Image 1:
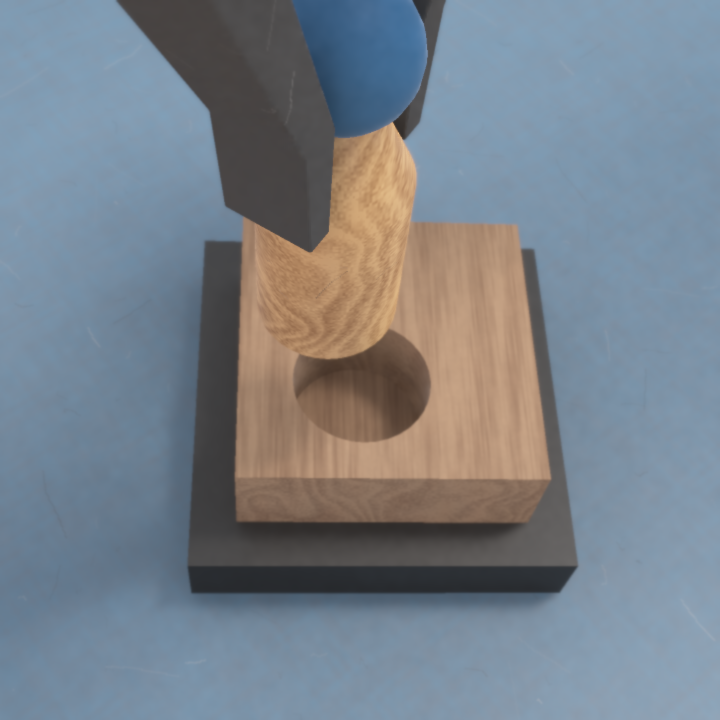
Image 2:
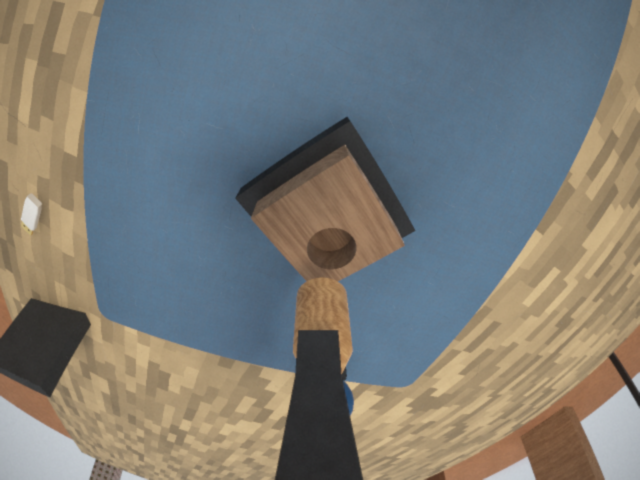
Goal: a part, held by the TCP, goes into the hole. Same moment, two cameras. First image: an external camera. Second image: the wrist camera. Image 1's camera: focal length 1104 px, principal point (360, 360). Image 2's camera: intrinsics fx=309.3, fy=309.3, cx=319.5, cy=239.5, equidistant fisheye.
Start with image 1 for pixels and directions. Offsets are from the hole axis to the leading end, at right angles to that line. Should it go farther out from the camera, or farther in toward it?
Farther out from the camera, 3.0 mm.
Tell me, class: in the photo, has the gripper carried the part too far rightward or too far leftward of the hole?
It has carried it too far leftward.
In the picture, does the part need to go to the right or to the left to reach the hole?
It needs to go to the right.
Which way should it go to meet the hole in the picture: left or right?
Right
